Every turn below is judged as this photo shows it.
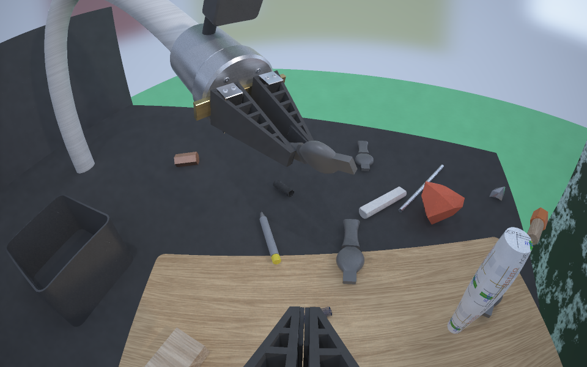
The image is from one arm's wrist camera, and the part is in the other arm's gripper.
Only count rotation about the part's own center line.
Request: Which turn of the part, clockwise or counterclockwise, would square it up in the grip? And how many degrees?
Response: clockwise, 24°

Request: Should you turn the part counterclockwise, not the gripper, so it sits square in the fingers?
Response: no
